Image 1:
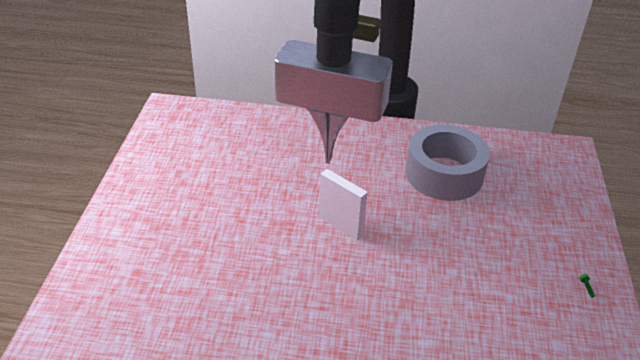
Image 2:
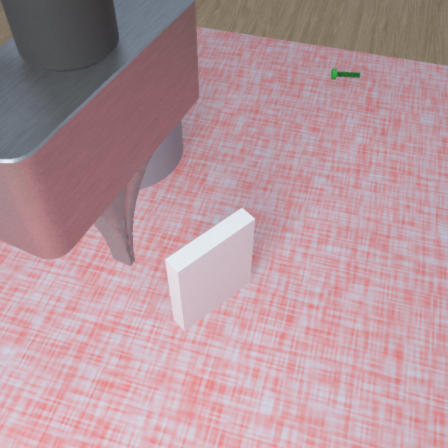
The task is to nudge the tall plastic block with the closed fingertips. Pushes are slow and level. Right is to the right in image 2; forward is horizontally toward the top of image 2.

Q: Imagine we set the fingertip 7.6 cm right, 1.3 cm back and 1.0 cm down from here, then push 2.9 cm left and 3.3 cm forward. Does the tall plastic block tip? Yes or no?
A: Yes
